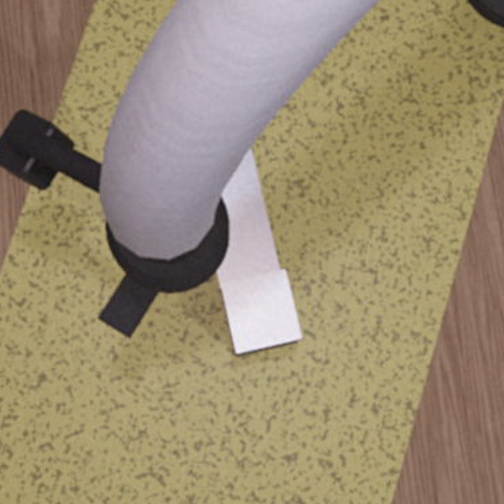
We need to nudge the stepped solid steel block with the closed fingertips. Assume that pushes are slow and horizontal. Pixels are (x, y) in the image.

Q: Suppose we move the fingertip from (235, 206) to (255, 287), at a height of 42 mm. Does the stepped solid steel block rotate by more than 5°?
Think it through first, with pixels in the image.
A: In the image, it goes mostly down.
The center of mass is at (251, 281). Projected to the push's height, it's at (252, 276).
The push's line passes through the center of mass.
Pushing down, through the center of mass, slides it with almost no turn.
Answer: No
